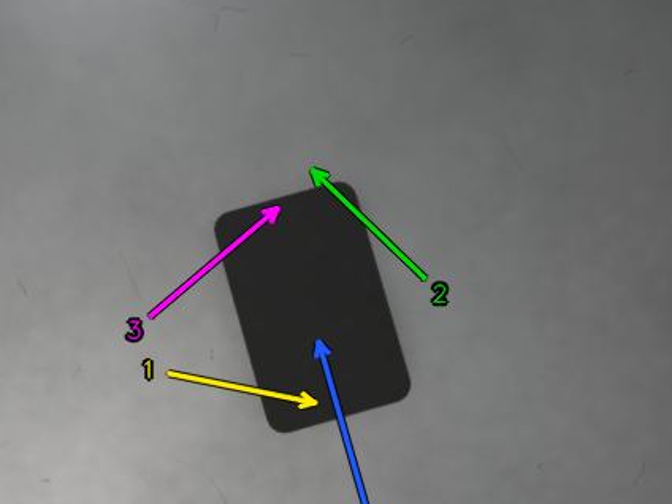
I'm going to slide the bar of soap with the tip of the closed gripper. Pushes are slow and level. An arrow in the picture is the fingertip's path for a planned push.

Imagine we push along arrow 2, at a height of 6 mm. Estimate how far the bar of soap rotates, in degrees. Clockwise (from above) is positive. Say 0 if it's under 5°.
-19
